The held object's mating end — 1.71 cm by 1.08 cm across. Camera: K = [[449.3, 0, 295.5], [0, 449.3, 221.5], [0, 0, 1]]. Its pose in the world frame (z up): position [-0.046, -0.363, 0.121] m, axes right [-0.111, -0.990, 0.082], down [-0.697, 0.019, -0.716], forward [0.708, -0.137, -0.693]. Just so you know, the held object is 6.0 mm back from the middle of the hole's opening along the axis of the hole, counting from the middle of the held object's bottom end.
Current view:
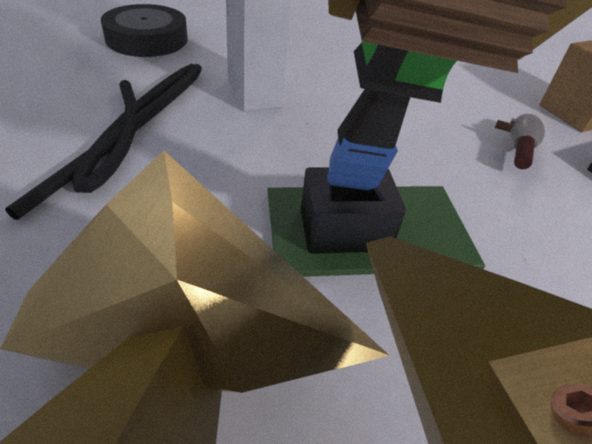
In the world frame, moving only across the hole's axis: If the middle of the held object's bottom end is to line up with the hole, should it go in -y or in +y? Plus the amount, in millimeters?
3.5 mm -y

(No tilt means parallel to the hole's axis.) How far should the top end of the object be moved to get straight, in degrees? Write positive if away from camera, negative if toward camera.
+6.6°

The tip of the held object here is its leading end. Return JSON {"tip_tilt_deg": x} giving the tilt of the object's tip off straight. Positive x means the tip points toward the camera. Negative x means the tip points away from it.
{"tip_tilt_deg": -6.6}

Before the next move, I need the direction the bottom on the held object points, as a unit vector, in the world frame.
[0.16, 0.13, -0.98]

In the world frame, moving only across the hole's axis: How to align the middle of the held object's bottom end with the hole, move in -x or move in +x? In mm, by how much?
1.5 mm +x

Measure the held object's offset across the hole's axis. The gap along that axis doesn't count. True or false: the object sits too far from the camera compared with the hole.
False

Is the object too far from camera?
No

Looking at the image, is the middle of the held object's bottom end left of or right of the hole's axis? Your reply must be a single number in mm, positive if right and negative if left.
-2.8

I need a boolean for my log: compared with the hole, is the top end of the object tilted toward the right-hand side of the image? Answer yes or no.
yes

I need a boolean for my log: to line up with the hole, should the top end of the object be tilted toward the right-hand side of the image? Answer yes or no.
no

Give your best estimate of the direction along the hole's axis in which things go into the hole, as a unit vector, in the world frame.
[0.00, 0.00, -1.00]

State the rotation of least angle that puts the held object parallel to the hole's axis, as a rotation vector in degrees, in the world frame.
[-8, 9, 0]

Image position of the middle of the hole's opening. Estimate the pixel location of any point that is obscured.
[353, 189]

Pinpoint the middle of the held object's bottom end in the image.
[347, 178]

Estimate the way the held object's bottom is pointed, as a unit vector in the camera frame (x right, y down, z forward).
[-0.23, 0.59, 0.78]
